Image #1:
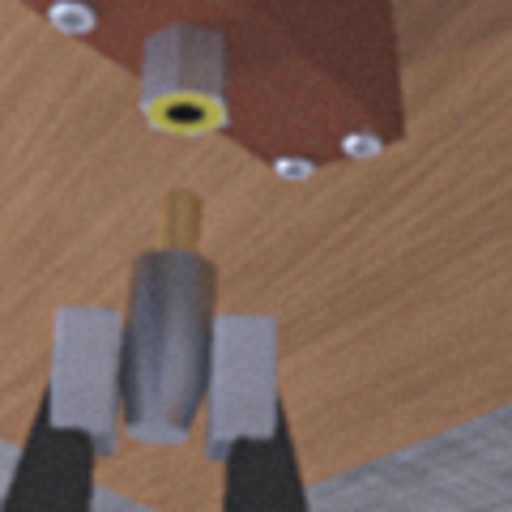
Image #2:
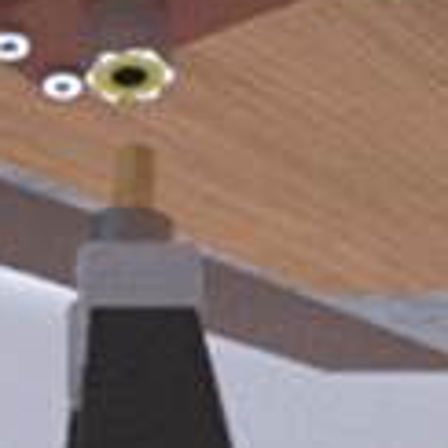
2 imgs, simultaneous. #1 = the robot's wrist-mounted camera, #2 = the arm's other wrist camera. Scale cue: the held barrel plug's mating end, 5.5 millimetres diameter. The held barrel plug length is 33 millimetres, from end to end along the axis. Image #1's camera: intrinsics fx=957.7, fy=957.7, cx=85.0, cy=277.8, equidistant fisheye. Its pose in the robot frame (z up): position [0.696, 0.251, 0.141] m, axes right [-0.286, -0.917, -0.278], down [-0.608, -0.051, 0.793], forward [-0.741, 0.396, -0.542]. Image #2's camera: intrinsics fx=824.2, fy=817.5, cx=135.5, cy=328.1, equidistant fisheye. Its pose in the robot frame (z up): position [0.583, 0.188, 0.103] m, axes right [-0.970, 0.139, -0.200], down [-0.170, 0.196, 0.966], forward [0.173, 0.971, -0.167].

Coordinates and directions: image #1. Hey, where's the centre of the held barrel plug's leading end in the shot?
(182, 197)
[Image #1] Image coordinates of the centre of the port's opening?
(185, 113)
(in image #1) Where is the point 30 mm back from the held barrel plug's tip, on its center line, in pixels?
(159, 412)
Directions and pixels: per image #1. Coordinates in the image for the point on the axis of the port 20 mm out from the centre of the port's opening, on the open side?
(180, 246)
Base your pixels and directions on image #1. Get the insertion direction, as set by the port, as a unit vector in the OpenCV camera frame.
[0.08, -0.92, 0.37]
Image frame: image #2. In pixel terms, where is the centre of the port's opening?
(129, 76)
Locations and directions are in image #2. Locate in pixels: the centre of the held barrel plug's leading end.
(137, 150)
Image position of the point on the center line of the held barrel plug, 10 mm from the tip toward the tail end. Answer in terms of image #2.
(132, 216)
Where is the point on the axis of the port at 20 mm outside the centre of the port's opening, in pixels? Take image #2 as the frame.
(135, 197)
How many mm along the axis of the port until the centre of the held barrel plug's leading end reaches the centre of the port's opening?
13 mm
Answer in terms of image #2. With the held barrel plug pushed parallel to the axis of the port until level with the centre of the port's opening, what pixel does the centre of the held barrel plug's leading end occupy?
(133, 77)
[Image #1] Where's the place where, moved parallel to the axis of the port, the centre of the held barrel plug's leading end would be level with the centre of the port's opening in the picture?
(185, 115)
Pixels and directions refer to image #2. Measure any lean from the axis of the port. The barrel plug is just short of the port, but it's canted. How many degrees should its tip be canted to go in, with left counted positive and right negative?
+5.9°
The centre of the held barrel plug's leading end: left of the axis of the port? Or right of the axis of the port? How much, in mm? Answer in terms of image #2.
right, 1 mm
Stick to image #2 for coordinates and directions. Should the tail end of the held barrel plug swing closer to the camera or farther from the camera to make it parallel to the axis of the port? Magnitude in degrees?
closer, 2.1°
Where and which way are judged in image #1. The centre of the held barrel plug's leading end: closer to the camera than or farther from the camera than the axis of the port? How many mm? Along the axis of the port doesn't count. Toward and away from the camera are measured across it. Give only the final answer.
farther, 1 mm
